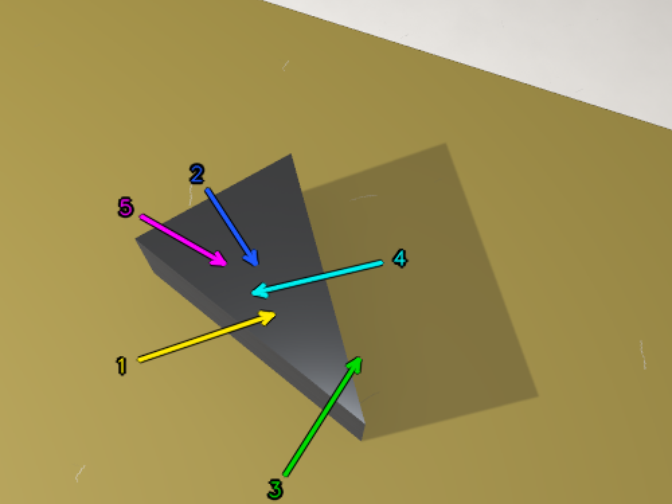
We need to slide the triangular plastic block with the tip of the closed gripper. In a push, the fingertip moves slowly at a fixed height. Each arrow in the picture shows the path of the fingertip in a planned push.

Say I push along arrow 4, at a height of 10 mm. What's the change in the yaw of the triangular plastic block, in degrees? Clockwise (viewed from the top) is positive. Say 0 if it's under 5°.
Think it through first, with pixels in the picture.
The push goes from [381, 262] to [254, 292].
In the picture, it goes mostly left.
The center of mass is at [264, 282]. Projected to the push's height, it's at [266, 289].
The push's line passes through the center of mass.
Pushing left, through the center of mass, slides it with almost no turn.
Answer: 0
